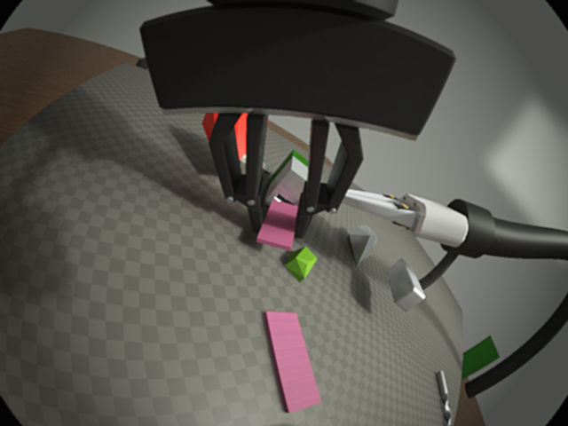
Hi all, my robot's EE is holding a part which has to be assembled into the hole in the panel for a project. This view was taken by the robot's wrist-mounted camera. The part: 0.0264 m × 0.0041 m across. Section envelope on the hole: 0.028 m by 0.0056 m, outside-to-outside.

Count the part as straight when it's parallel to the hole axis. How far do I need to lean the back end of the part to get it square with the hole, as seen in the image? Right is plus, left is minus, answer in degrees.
3°

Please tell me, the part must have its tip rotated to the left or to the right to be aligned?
To the left.

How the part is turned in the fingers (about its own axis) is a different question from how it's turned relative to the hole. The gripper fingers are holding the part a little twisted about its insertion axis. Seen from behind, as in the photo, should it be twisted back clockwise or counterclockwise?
Counterclockwise

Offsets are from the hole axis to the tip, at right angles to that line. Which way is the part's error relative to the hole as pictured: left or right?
Left

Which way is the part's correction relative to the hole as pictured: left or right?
Right

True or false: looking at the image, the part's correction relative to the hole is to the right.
True

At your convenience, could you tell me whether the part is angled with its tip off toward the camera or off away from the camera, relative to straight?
Away

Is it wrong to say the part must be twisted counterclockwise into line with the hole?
Yes

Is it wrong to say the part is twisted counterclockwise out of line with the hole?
No

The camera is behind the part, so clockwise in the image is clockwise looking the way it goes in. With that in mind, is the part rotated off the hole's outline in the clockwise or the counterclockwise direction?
It's rotated off in the counterclockwise direction.
